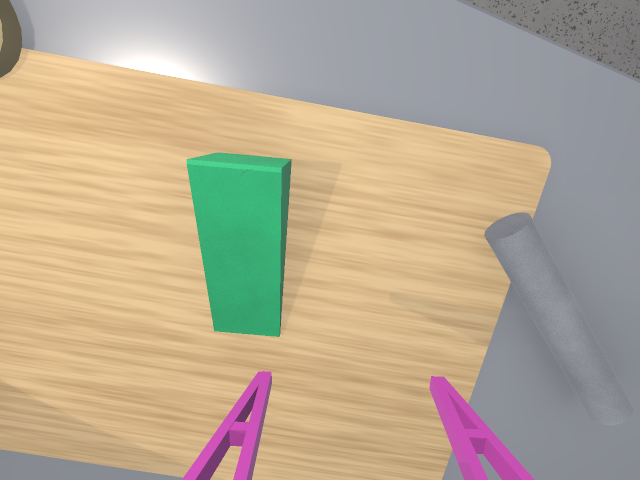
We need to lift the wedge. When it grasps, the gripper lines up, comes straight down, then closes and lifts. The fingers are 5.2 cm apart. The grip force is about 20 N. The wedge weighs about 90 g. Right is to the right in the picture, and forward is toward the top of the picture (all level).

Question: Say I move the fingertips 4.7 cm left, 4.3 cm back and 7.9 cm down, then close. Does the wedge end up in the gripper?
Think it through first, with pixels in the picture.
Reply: Open fingertips: (210, 353) and (302, 356)
Their height above the table: 1.7 cm
Way in: clear.
Between the pads: nothing. They close 3.4 cm to the side of it.
Answer: No

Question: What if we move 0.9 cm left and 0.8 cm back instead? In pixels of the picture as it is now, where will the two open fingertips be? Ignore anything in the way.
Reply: (247, 397) and (402, 401)

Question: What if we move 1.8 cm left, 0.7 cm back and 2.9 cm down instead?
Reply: (239, 346) and (367, 350)

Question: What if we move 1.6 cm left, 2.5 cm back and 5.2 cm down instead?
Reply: (255, 352) and (363, 355)

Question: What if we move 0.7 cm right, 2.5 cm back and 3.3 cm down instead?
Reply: (300, 380) and (421, 384)
